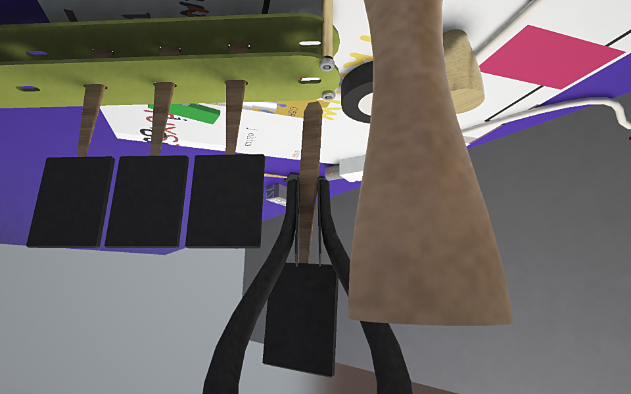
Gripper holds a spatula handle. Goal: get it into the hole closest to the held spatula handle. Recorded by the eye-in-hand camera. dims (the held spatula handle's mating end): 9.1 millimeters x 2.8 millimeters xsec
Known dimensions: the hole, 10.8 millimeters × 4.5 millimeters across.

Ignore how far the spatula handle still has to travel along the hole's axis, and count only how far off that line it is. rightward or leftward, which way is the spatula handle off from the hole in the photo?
rightward
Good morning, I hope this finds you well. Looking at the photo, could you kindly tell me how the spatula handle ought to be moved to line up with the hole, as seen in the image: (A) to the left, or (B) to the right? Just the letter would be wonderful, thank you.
A
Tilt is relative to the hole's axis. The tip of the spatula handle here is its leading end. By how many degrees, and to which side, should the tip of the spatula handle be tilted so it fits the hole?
3° to the left
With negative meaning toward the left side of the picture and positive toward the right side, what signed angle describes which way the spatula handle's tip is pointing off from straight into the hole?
+3°
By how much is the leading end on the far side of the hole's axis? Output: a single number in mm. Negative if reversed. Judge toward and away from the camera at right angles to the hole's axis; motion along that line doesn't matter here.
+0.8
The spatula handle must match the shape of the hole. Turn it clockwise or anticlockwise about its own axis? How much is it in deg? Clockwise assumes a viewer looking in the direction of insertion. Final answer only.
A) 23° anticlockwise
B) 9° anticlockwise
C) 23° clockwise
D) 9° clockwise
C
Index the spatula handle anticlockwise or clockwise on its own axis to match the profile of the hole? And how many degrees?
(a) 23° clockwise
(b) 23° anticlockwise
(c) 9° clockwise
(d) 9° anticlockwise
a
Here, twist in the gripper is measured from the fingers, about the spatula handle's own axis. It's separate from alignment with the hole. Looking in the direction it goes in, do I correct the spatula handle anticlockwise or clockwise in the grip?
clockwise
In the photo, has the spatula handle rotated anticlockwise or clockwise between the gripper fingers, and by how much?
It has rotated 27° anticlockwise between the fingers.
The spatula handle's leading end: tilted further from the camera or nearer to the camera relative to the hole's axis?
Nearer
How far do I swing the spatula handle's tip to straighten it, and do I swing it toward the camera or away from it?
3°, away from the camera
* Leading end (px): (313, 102)
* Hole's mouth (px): (309, 80)
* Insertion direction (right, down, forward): [0.01, -0.96, 0.27]
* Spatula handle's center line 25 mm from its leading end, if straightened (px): (313, 155)
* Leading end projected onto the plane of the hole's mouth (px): (314, 82)
